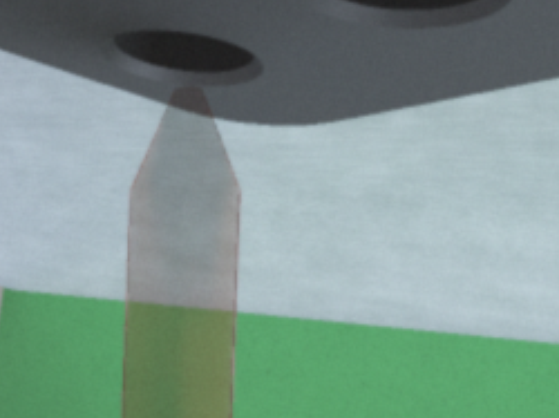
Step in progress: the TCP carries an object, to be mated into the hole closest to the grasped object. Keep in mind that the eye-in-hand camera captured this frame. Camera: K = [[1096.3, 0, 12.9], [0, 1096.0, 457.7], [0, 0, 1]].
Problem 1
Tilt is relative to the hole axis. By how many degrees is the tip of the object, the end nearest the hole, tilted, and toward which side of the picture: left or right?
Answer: 8° to the left

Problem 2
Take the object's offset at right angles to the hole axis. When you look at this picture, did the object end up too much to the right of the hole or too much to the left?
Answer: right

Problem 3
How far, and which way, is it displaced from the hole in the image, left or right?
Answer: 1 mm right
